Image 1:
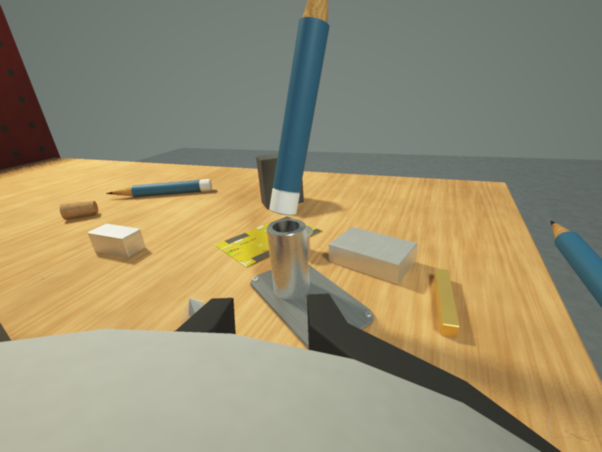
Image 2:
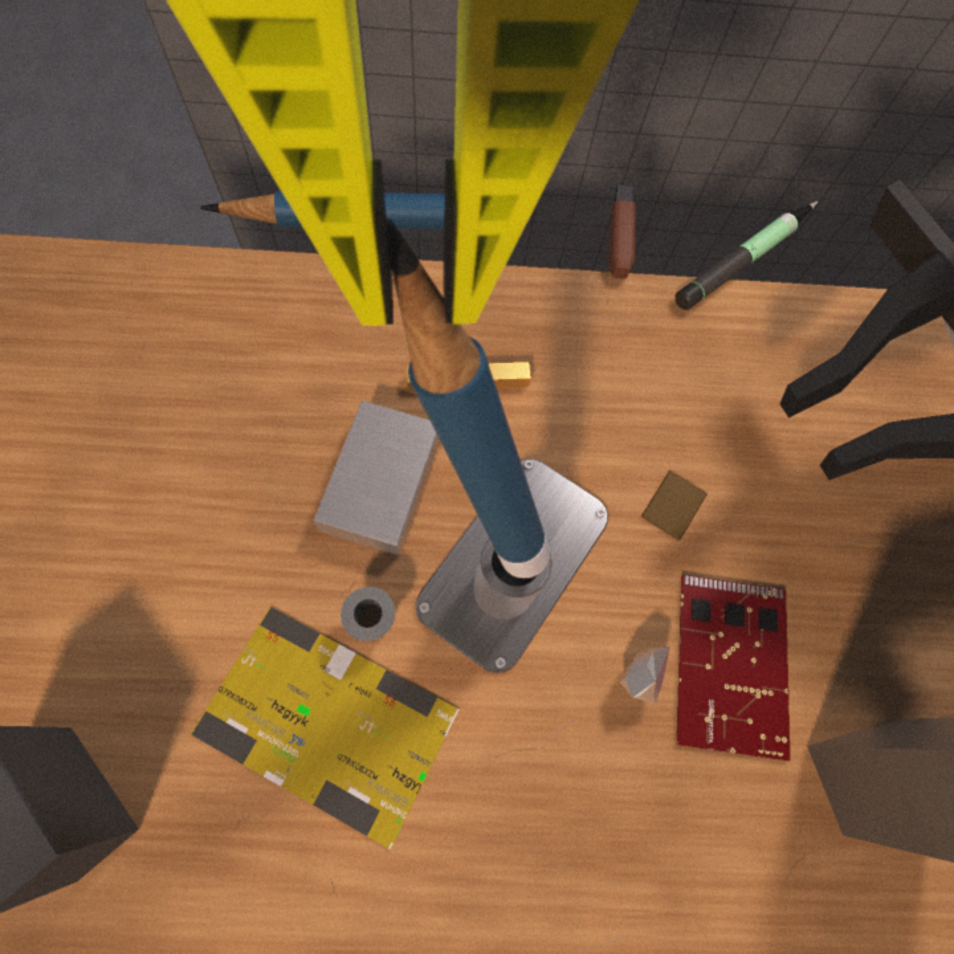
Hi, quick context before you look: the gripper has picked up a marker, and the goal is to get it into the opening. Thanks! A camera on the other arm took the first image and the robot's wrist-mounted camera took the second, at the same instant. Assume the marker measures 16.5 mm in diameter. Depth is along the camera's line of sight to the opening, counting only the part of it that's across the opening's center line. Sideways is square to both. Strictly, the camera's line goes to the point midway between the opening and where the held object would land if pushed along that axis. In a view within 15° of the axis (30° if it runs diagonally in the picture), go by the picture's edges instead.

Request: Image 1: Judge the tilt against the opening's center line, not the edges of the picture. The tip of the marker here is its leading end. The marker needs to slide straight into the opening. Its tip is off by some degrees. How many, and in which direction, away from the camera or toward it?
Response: 11 degrees, toward the camera.
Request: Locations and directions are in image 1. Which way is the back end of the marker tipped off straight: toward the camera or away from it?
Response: The back end is tipped away from the camera.
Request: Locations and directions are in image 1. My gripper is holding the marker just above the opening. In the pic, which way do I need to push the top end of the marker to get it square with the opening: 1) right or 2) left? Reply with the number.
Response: 2
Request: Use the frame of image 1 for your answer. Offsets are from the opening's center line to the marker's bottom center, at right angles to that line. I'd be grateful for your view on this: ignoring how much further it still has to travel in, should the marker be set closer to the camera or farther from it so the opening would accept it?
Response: farther
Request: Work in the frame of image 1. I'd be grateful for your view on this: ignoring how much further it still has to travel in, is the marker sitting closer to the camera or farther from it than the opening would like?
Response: closer
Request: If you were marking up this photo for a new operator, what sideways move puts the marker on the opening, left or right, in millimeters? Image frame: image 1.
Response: Right, 1.3 mm
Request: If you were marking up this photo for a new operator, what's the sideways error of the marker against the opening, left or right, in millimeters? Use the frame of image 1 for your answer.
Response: Left, 1.3 mm
